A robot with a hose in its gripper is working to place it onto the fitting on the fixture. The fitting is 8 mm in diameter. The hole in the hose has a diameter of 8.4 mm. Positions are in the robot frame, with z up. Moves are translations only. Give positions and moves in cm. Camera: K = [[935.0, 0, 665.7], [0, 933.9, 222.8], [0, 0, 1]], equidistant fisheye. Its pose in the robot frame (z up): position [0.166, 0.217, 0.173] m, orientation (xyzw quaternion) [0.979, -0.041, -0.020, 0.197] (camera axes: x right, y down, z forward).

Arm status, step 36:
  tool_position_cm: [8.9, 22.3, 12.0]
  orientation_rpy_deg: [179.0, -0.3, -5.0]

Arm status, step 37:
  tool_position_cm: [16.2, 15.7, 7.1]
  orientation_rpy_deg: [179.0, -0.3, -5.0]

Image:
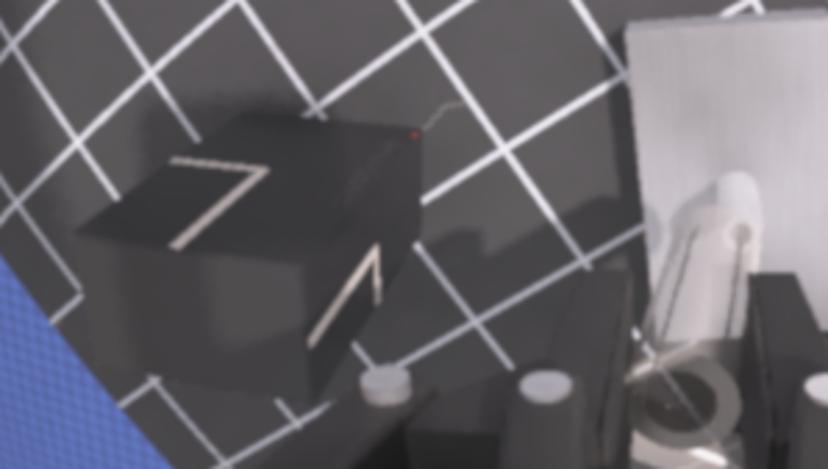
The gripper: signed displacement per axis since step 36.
[7.3, -6.6, -4.9]

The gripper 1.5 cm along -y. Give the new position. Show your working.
Now at [16.2, 15.7, 7.1]
Move by [0.0, -1.5, 0.0]
x: 16.2 + 0.0 = 16.2
y: 15.7 - 1.5 = 14.2
z: 7.1 + 0.0 = 7.1
So: [16.2, 14.2, 7.1]

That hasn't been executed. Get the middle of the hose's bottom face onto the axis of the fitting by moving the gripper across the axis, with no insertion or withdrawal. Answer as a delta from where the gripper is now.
[0.4, -0.3, 0.0]
